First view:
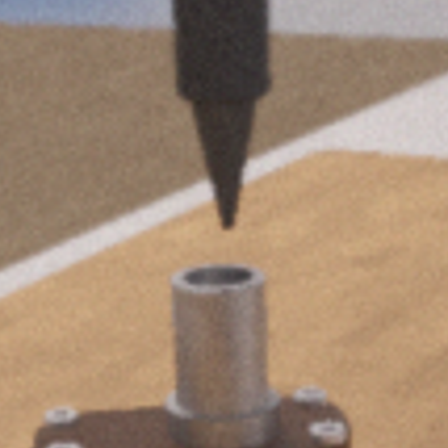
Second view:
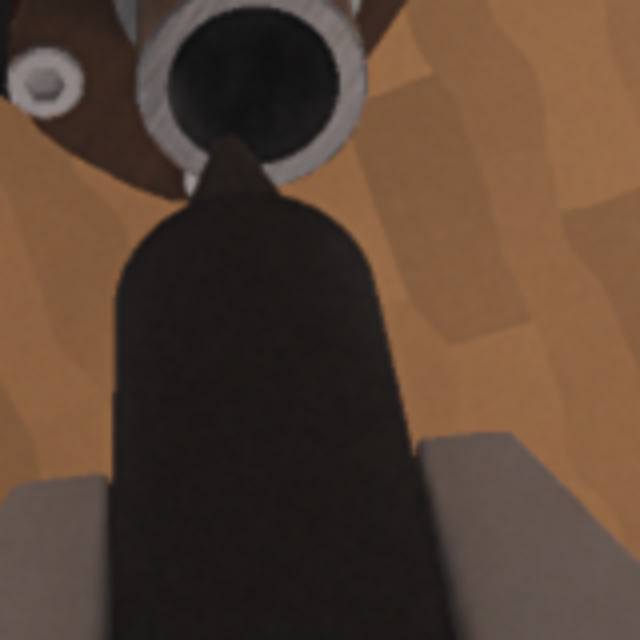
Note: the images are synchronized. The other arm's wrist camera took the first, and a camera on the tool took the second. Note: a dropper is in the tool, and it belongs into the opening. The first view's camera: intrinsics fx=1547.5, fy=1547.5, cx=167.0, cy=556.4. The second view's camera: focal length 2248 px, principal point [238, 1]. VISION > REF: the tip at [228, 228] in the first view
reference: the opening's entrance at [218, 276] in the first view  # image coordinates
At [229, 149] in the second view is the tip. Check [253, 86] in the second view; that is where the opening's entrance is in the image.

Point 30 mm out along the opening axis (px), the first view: [211, 105]
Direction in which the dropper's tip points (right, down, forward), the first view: [0.05, 0.89, 0.45]
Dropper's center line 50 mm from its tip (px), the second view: [273, 566]
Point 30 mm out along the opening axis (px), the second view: [280, 275]
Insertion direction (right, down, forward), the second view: [-0.05, -0.35, 0.93]
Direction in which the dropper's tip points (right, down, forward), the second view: [-0.05, -0.35, 0.93]
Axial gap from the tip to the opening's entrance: 9 mm
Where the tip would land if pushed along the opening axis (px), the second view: [223, 99]
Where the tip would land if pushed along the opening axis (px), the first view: [230, 277]
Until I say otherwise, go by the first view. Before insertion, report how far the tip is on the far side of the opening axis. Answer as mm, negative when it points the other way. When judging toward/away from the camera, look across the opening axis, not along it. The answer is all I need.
-1
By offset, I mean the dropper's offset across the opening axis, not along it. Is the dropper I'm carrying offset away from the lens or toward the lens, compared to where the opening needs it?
It's offset toward the lens.
